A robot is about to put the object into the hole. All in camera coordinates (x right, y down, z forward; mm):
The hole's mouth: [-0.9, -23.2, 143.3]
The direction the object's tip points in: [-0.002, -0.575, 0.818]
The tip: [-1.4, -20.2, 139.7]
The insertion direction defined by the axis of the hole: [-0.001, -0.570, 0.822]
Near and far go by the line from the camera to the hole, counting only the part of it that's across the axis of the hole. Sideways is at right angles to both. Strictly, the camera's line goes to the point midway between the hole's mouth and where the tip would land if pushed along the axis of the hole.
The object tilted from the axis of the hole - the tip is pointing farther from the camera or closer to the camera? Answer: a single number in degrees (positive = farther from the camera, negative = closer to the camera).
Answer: 0
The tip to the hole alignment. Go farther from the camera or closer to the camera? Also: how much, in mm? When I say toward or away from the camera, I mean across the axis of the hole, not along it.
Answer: closer, 0.4 mm
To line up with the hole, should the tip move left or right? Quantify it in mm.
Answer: right, 0.4 mm
